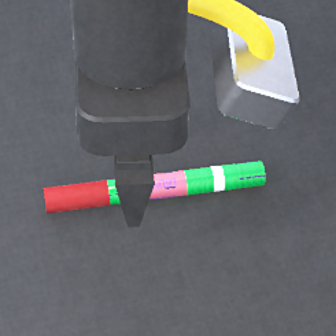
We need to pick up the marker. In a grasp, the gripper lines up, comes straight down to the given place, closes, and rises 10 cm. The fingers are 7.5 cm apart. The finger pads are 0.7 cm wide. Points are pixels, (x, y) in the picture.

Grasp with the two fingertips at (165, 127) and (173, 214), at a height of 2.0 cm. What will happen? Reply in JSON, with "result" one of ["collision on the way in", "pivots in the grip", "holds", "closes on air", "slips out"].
{"result": "closes on air"}
